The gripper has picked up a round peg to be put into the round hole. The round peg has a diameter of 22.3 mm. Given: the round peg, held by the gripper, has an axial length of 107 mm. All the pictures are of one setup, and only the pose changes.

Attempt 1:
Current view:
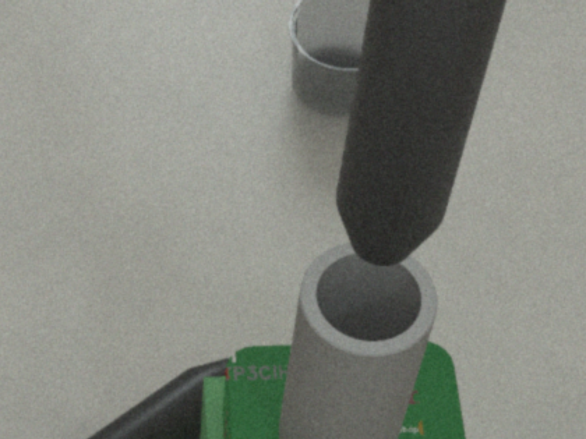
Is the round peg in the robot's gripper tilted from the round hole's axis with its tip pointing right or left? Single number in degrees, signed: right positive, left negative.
0.0
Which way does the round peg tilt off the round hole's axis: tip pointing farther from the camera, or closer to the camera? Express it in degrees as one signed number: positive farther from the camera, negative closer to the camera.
0.0
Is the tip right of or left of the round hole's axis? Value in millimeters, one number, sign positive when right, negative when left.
0.0
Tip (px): (381, 239)
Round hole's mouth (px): (368, 296)
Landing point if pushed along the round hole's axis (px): (368, 296)

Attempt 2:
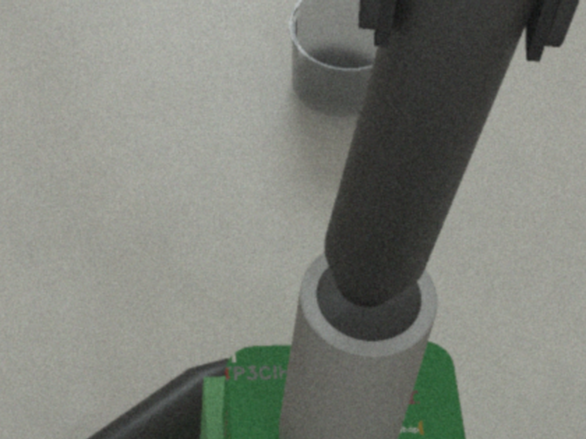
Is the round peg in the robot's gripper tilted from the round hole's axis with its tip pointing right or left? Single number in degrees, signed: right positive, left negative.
-3.3
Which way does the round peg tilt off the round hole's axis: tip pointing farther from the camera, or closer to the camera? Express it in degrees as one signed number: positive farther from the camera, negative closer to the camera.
+4.1
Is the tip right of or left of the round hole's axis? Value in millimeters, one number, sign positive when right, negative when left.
-1.5
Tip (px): (365, 280)
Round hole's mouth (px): (368, 296)
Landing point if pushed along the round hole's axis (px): (363, 290)
